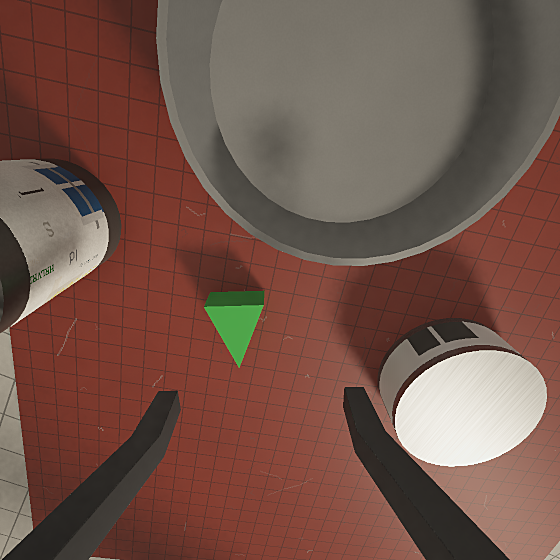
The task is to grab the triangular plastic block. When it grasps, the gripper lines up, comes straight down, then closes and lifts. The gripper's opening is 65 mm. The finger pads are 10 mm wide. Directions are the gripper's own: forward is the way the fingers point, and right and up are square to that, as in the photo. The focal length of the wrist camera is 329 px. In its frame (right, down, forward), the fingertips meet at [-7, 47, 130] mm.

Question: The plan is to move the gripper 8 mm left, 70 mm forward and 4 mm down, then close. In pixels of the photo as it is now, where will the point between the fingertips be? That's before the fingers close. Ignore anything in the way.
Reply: [252, 321]

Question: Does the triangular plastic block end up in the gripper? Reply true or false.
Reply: true
